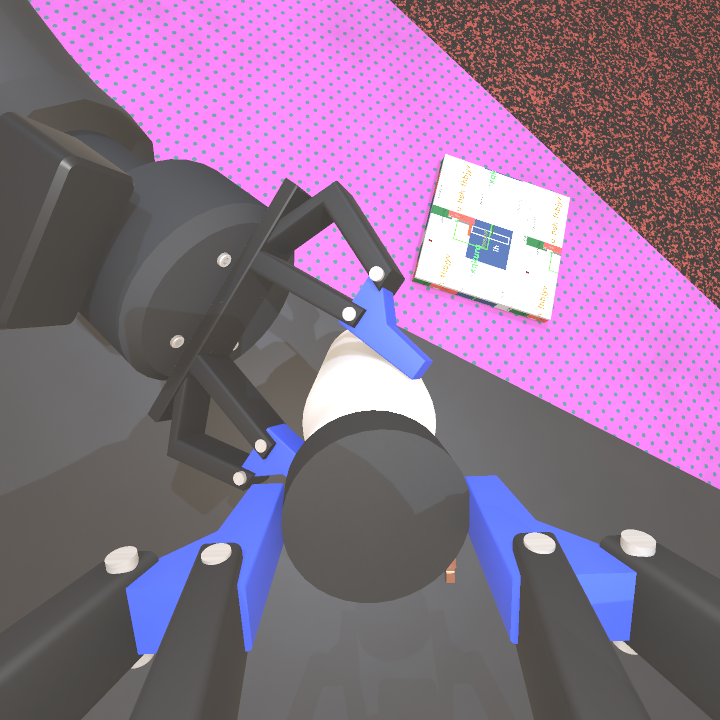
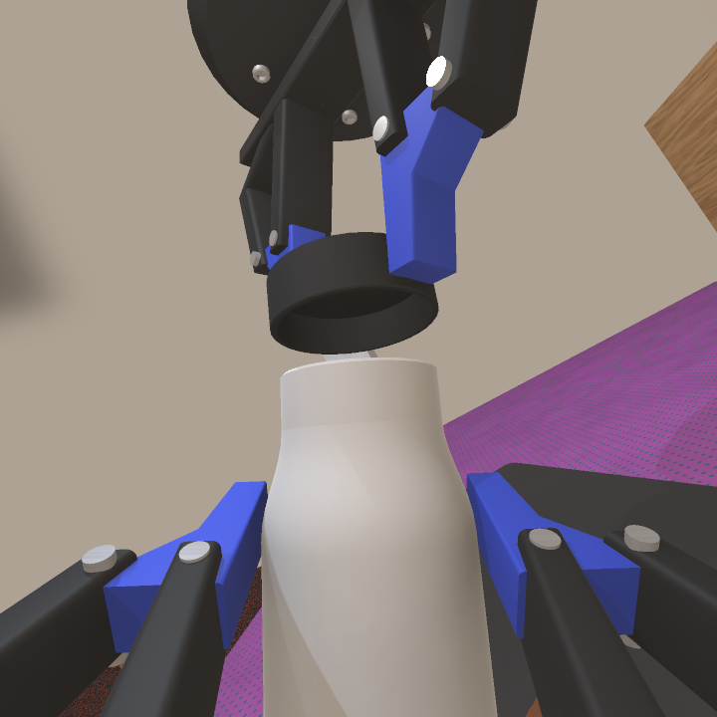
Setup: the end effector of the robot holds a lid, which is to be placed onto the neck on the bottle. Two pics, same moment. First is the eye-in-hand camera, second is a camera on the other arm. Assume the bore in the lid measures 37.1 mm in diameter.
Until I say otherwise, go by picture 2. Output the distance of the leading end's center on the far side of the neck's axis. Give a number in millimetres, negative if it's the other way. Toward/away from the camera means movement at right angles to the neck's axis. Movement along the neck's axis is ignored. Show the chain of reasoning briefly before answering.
Picture 2: leading end at [355, 326], neck at [358, 373]
Picture 1: leading end at [370, 490], neck at [370, 468]
Let g be the gap along the axis, d the offset away from picture 2's camera, and s the offset to the right in picture 2
s ≈ 0.0 mm
In picture 2 it looks 11.1 mm out along the axis: 0.99 g - 0.17 d = 11.1
In picture 1 it looks -0.1 mm across the axis (right is positive): 0.81 d - 0.58 s = -0.1
Solving: g = 11.2 mm, d = -0.1 mm
Answer: -0.1
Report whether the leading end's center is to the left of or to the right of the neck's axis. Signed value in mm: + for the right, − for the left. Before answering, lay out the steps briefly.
Leading end at [355, 326], neck at [358, 373]
Gap along the axis ≈ 11.3 mm
Pushed straight on, it lands at [358, 373]
Its miss has a component of 0.1 px to the left
Scale that way ≈ 4.31 px/mm
Offset = 0.1 / 4.31 = 0.0 mm
Answer: 0.0
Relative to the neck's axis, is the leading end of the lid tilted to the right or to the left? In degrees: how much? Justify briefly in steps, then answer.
Leading end at [355, 326]
10 mm back along its center line: [350, 288]
If it were straight, that would be at [352, 286]
The difference has a component of 3.1 px to the left
At about 4.11 px/mm, that's 3.1 / 4.11 = 0.8 mm
Its rear end leans asin(0.8 / 10) = 5° that way, so its leading end points to the right
Answer: right, 5°
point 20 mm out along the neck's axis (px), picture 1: [371, 511]
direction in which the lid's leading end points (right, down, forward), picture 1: [-0.12, -0.21, 0.97]
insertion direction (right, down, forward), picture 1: [0.01, -0.21, 0.98]
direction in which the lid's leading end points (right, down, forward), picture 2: [0.14, 0.94, -0.30]
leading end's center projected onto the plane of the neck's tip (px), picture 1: [369, 468]
